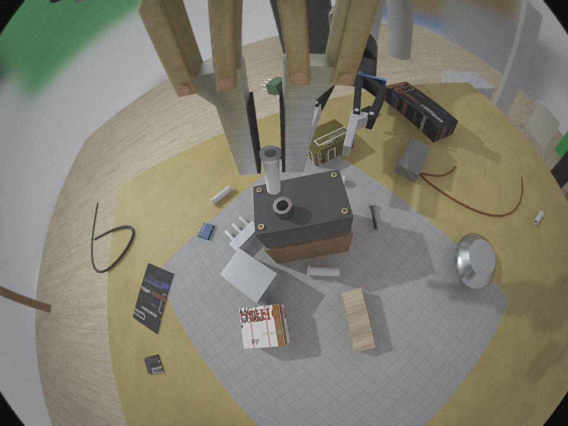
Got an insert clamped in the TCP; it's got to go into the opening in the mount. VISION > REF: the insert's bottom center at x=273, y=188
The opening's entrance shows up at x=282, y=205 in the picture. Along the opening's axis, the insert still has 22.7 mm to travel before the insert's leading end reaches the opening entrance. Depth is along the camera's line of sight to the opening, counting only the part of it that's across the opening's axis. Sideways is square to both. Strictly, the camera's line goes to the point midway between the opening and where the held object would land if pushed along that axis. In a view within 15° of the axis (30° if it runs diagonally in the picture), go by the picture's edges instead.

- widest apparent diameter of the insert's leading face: 14 px
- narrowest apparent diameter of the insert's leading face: 11 px
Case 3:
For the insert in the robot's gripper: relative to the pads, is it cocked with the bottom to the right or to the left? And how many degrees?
0°
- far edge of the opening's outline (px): x=280, y=200
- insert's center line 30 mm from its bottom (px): x=270, y=155
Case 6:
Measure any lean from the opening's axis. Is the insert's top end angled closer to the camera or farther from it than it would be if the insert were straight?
It's angled closer to the camera.
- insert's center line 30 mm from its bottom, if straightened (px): x=259, y=156
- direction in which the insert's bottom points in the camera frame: [0.01, 0.46, 0.89]
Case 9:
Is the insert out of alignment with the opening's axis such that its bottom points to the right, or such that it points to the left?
left
